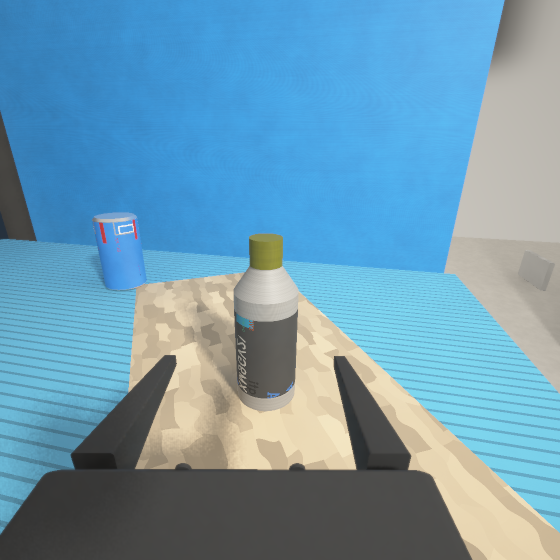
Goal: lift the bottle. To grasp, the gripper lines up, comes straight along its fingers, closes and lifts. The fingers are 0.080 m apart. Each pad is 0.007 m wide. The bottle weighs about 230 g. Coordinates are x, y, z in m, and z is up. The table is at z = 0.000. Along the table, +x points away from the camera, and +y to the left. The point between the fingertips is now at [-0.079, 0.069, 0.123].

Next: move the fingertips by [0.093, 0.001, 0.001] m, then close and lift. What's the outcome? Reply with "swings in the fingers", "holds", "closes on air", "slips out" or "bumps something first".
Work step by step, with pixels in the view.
Open fingertips: [211, 285] and [313, 286]
Their height above the table: 0.124 m
Way in: clear.
Between the pads: nothing. They close 0.006 m short of it.
Answer: closes on air
